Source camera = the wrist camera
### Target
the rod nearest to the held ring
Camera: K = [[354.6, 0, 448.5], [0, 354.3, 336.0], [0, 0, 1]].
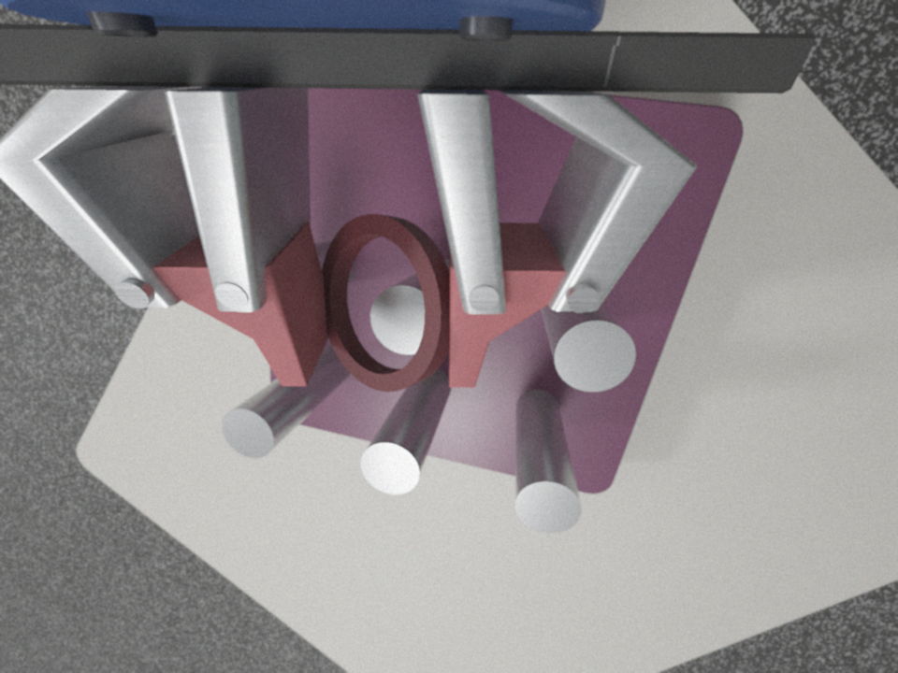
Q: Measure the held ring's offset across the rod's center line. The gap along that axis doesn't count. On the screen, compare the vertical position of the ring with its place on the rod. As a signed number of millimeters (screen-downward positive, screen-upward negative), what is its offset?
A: -8.1 mm
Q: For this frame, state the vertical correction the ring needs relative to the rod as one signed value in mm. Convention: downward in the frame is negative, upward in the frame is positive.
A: -8.1 mm
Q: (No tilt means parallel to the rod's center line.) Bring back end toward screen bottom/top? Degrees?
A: Toward screen bottom, 5.3°
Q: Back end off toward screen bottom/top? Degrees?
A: Toward screen top, 5.3°
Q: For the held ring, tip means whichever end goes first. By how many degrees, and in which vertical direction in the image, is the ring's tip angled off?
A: 5.3° down
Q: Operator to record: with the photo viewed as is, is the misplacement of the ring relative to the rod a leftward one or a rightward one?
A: Rightward
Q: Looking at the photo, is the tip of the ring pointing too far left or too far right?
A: It's pointing too far right.
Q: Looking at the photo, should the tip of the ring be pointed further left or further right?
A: It should be pointed further left.
